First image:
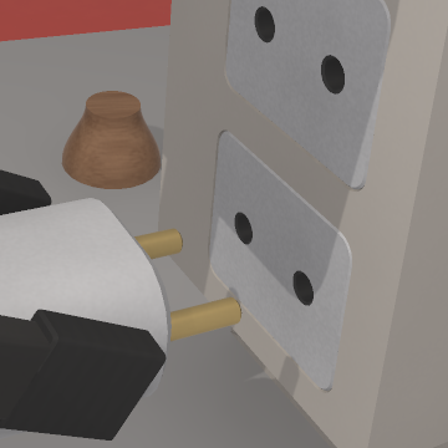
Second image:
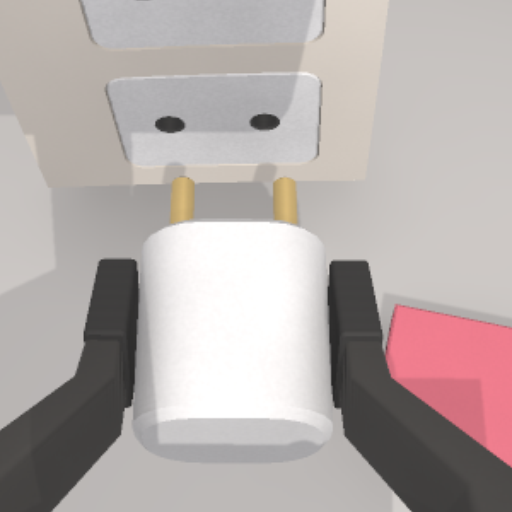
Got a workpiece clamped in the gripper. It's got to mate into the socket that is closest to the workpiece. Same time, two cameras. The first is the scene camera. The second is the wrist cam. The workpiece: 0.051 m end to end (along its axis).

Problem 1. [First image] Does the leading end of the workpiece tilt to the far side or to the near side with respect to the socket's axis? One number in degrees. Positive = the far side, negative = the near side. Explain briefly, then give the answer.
If it were straight, the workpiece would be seen about 64° from end-on
It's seen about 61° from end-on
Its tail end leans 64 - 61 = 3° to the near side, so its leading end points to the far side
Answer: 3
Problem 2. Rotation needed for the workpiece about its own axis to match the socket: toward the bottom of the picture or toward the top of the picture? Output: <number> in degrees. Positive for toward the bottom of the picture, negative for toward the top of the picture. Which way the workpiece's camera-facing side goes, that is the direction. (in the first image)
-3
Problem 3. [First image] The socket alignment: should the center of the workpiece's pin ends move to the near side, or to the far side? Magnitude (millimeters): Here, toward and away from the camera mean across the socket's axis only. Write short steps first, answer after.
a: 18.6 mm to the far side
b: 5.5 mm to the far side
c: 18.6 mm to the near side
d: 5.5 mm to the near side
The first image: leading end at x=205, y=273, socket at x=272, y=257
The second image: leading end at x=233, y=181, socket at x=217, y=123
Let g be the gap along the axis, d the offset away from the first image's camera, and s the offset downward in the first image
s ≈ -0.6 mm
In the first image it looks 11.3 mm out along the axis: 0.87 g + 0.49 d = 11.3
In the second image it looks 3.3 mm across the axis (right is positive): -0.68 d + 0.74 s = 3.3
Solving: g = 16.1 mm, d = -5.5 mm
Answer: b
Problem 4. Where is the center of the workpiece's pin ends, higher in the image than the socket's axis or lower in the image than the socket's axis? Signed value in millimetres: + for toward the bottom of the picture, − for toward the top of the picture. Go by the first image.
-0.6
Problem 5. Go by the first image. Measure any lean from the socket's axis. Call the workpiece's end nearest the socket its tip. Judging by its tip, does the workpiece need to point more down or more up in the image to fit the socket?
up
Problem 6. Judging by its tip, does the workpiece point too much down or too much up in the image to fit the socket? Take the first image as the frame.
down
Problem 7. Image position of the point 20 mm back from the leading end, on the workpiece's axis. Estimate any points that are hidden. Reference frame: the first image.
x=98, y=299
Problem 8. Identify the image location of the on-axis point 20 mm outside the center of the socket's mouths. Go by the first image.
x=173, y=287
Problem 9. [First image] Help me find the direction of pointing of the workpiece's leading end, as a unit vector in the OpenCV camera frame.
[0.88, -0.14, 0.45]
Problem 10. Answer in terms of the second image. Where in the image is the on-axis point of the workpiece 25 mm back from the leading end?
x=233, y=300
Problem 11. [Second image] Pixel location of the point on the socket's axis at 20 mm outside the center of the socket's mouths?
x=215, y=211
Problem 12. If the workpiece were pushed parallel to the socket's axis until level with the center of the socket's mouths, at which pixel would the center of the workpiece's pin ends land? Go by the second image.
x=234, y=111
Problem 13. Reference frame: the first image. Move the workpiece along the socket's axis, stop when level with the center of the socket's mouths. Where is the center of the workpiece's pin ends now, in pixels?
x=286, y=249
